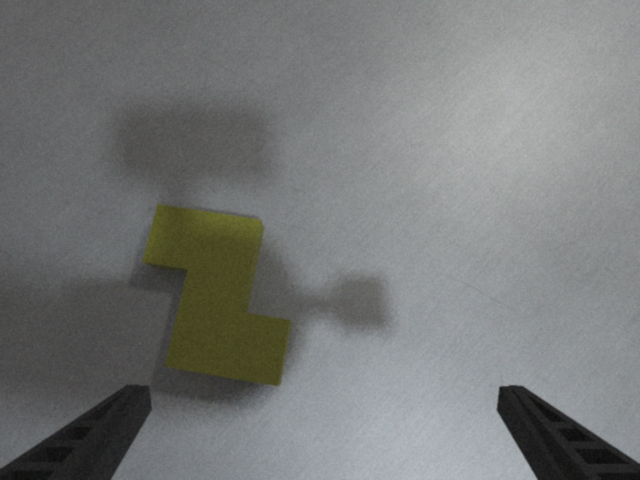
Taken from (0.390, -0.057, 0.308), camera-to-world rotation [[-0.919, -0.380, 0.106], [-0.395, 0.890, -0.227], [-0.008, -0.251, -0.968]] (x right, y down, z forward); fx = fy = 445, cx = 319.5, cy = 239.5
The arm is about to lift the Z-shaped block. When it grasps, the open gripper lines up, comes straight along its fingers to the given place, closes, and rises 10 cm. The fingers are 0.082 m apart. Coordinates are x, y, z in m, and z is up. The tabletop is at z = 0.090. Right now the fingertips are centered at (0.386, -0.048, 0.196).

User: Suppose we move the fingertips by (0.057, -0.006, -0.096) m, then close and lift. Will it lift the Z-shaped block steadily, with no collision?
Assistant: Yes.
